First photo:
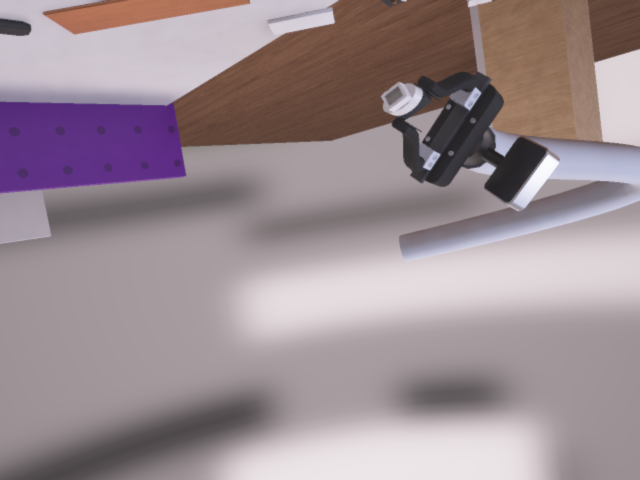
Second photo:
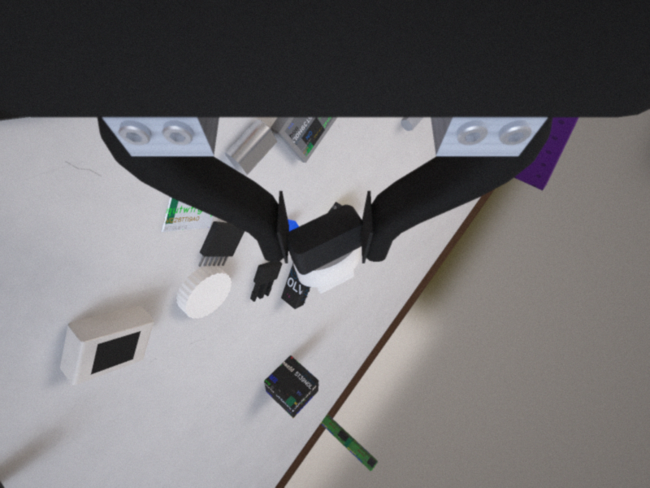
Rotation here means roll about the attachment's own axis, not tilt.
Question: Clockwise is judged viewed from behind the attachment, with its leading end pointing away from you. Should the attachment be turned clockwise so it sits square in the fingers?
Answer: yes

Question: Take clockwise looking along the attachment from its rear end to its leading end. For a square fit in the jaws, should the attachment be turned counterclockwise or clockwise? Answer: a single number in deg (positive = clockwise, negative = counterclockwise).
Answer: 27

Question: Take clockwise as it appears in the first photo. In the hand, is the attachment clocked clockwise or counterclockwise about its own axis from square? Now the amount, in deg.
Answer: clockwise, 27 degrees
